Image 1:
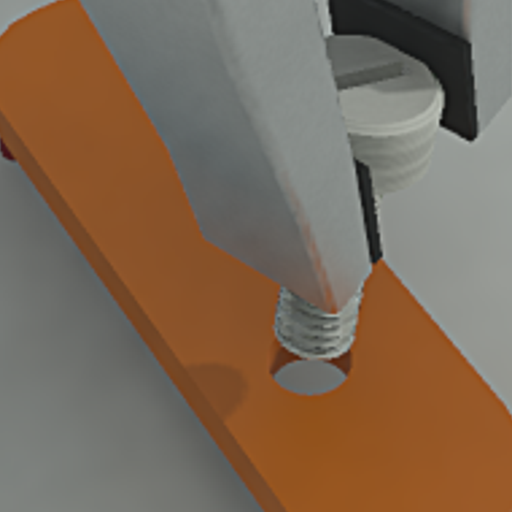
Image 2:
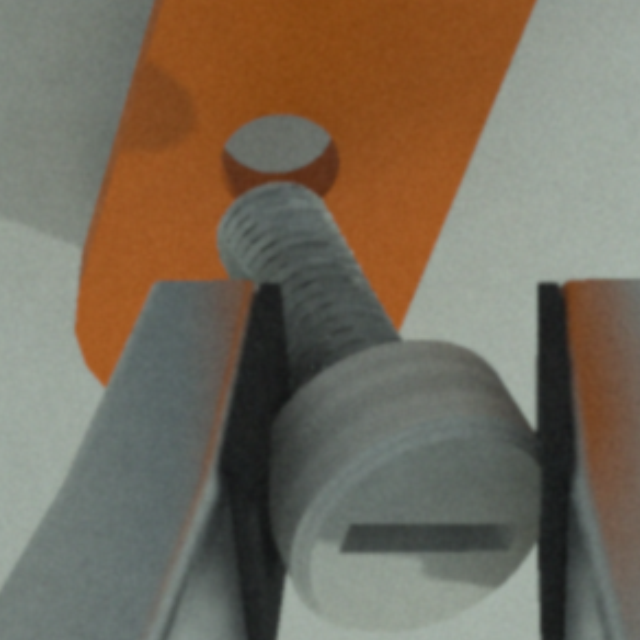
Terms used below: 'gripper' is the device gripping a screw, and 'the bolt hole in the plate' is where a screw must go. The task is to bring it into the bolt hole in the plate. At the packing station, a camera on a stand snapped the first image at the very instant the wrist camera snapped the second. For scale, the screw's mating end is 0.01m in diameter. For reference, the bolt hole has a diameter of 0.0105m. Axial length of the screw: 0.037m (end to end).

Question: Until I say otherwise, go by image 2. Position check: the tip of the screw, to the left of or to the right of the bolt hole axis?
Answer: left
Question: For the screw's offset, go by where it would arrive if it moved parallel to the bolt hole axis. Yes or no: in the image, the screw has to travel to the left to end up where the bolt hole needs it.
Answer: No
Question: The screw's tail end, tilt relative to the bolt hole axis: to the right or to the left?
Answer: right
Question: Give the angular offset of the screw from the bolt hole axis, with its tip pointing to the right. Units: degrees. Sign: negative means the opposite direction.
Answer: -14
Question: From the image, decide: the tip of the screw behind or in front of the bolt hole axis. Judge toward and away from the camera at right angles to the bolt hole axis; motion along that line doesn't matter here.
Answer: behind
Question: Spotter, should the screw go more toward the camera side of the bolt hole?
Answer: Yes
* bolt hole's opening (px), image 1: (309, 359)
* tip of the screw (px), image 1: (312, 333)
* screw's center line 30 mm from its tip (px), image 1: (351, 131)
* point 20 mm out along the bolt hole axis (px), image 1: (308, 252)
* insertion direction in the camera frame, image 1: [0.03, 0.78, 0.62]
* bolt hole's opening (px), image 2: (279, 165)
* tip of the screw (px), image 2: (271, 228)
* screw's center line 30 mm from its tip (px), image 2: (393, 463)
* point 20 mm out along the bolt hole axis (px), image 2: (291, 306)
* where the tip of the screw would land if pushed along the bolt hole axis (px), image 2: (267, 180)
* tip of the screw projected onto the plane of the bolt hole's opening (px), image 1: (313, 371)
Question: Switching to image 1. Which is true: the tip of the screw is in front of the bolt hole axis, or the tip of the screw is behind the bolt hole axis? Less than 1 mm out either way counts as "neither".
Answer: in front
